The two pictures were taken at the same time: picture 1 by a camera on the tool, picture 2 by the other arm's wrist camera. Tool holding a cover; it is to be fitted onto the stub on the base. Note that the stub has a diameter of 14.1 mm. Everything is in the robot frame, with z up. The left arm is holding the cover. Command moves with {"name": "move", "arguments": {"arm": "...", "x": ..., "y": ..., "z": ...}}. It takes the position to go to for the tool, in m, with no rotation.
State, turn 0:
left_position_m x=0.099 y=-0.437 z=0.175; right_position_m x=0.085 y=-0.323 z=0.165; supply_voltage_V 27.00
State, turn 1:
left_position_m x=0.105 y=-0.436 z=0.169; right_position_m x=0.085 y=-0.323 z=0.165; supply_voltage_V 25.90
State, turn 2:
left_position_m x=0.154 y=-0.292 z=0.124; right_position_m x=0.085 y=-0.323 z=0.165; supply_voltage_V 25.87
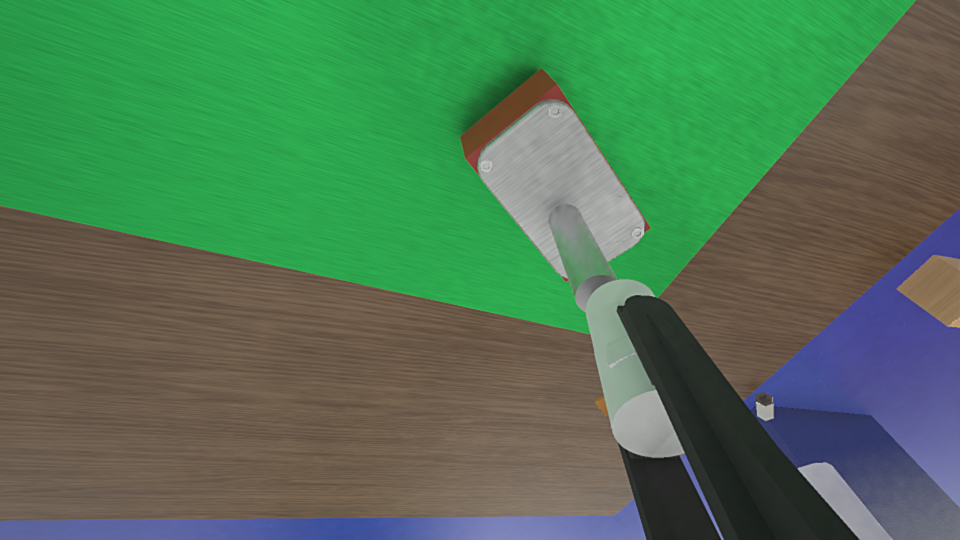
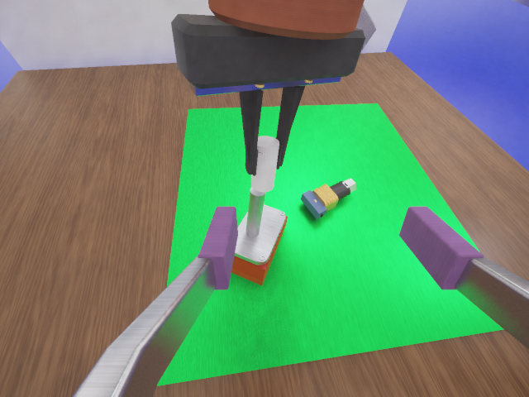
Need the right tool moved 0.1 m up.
{"name": "move", "arguments": {"arm": "right", "x": 0.085, "y": -0.323, "z": 0.265}}
